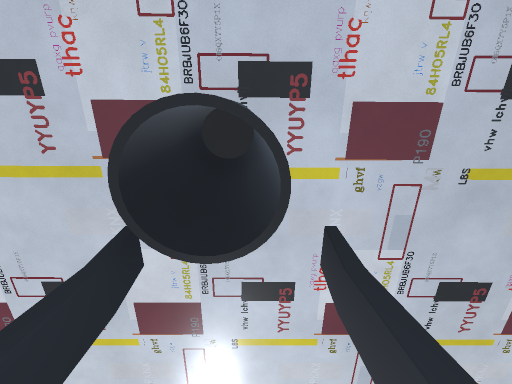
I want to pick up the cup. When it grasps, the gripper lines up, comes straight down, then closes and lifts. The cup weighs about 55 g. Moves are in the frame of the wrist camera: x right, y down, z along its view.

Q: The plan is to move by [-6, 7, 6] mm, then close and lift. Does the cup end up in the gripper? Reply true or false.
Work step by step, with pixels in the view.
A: Open fingertips: [134, 258] and [306, 257]
Their height above the table: 84 mm
Way in: clear.
Between the pads: nothing. They close 3 mm to the side of it.
Answer: false

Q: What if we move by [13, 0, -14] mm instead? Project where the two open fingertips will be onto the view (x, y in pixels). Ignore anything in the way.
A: [159, 253] and [363, 253]
